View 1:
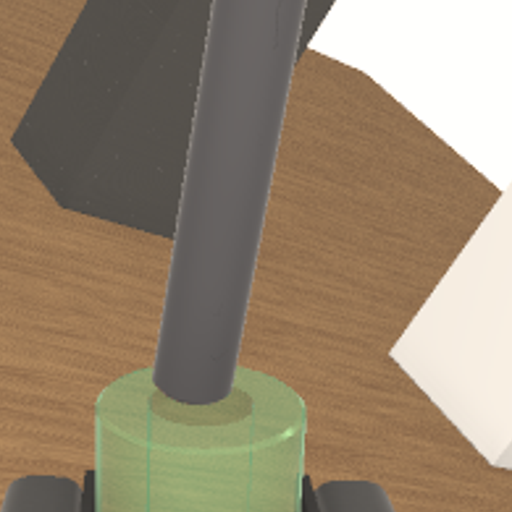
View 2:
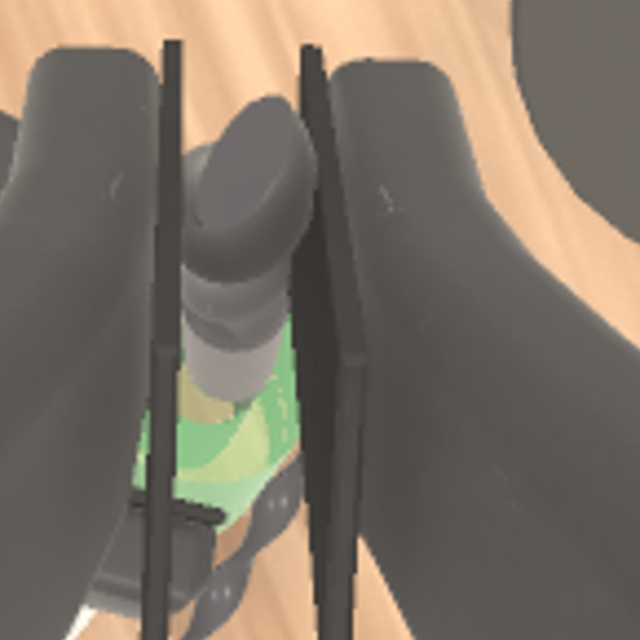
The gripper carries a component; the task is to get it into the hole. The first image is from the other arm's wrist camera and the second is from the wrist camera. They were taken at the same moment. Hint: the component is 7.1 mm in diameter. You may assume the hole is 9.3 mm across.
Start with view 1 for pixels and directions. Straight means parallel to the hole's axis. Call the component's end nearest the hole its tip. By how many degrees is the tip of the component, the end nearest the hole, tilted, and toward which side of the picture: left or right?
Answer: 7° to the left
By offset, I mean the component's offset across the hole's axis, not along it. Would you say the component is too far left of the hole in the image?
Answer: Yes
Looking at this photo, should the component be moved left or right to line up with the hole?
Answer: It should be moved right.
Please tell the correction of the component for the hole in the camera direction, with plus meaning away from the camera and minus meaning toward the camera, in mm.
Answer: -1.6 mm
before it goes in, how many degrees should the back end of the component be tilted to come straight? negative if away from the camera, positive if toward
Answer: -4°
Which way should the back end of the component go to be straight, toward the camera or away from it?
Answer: Away from the camera, by 4°.
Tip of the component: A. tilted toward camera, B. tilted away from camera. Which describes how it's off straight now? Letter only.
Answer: B
